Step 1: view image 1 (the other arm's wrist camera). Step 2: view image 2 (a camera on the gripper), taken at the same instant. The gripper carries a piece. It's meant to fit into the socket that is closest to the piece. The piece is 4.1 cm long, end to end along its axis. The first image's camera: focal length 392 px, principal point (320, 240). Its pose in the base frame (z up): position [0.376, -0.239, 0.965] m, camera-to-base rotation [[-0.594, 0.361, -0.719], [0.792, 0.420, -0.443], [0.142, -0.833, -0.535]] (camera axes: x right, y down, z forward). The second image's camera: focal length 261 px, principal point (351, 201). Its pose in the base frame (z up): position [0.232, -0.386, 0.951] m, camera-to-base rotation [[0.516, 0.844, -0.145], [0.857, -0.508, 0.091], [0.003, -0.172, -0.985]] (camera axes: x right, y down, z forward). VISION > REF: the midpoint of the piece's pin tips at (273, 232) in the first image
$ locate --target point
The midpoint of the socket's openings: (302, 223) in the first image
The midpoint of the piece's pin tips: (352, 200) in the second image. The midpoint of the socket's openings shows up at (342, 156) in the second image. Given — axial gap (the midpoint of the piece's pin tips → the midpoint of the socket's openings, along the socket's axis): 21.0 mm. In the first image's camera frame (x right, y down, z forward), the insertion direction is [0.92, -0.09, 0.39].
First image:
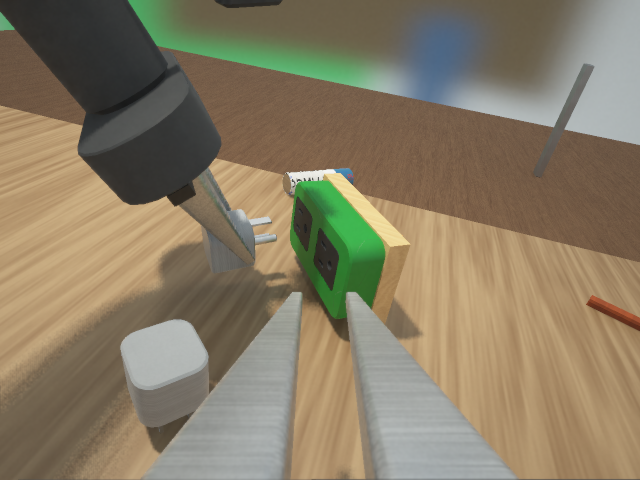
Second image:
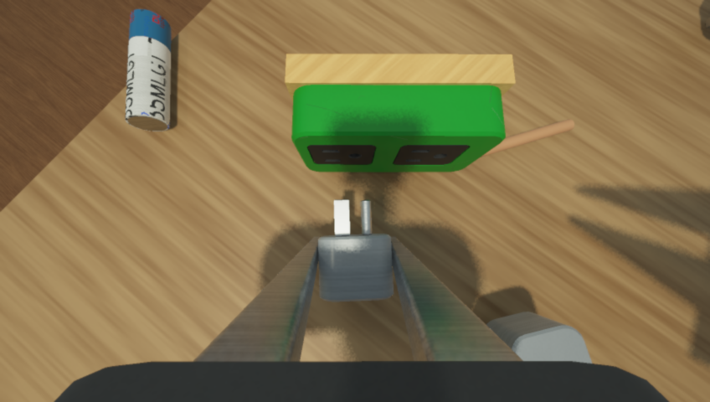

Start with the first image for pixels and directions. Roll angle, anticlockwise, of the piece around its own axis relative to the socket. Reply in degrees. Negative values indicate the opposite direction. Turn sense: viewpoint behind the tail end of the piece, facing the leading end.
0

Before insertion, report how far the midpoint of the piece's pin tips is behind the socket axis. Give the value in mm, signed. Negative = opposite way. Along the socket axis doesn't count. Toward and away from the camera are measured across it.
-3.1

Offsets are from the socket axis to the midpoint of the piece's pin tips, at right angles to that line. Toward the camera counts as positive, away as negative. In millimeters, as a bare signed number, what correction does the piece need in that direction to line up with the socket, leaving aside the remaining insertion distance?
-3.1

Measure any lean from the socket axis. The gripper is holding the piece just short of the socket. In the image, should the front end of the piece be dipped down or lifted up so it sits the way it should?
down

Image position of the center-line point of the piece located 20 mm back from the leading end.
(241, 238)

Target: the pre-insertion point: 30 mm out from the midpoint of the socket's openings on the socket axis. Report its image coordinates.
(257, 227)

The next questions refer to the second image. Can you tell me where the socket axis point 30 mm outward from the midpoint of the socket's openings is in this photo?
(342, 219)

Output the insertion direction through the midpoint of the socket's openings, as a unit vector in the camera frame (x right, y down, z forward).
[0.00, -0.99, 0.17]

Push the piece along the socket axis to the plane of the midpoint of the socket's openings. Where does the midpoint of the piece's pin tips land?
(352, 157)

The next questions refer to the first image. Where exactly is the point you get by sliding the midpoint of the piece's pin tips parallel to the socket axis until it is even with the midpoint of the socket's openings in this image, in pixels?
(304, 229)

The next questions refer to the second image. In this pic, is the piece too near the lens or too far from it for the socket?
Too far

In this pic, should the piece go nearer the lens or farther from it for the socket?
Nearer

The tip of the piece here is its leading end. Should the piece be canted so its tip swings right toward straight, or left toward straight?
Right

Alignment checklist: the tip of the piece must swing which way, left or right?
right
